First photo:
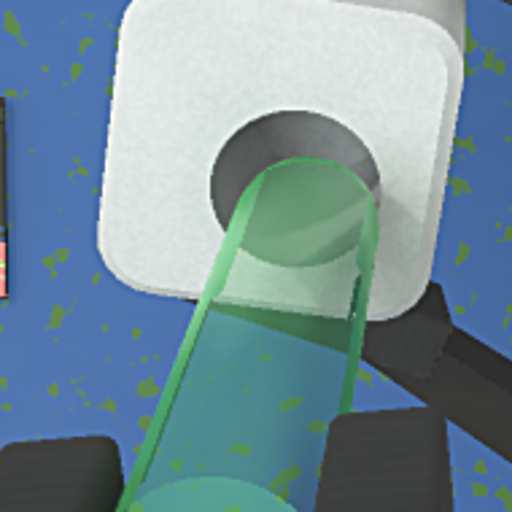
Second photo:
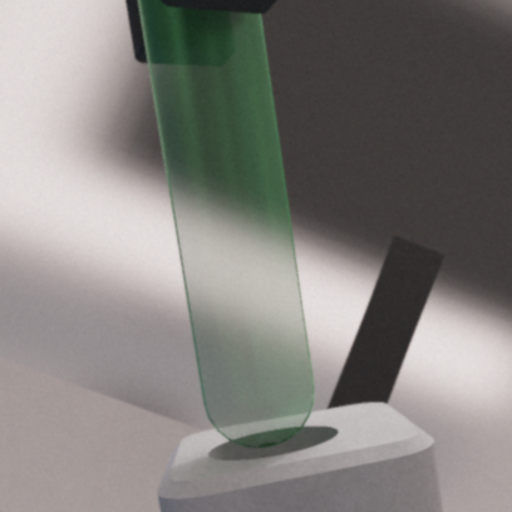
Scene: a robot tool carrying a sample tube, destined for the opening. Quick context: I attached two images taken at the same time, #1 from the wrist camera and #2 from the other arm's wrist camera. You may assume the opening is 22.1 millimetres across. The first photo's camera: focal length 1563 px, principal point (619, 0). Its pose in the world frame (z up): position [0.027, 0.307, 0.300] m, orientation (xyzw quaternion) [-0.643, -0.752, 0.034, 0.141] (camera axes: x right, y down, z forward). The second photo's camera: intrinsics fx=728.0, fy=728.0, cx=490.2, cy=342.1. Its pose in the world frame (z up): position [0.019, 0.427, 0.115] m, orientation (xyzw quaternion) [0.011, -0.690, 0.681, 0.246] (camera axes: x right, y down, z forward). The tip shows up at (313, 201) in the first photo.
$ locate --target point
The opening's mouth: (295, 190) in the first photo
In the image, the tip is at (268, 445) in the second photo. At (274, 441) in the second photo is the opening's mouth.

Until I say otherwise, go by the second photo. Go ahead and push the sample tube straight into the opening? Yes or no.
No. Shift the sample tube 2.5 mm further from the camera. Then slide it straight in.
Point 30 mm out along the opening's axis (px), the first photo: (264, 290)
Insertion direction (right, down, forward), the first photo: [-0.08, -0.26, 0.96]
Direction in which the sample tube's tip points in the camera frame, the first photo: [-0.08, -0.26, 0.96]
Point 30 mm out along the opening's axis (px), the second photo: (248, 270)
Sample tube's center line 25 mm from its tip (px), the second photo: (245, 299)
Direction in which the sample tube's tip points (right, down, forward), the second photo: [0.11, 0.99, 0.11]
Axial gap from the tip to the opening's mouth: 0.1 mm
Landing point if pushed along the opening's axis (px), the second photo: (268, 446)
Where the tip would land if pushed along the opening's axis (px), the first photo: (313, 201)
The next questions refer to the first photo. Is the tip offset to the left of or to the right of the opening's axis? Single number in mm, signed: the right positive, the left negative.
+2.6
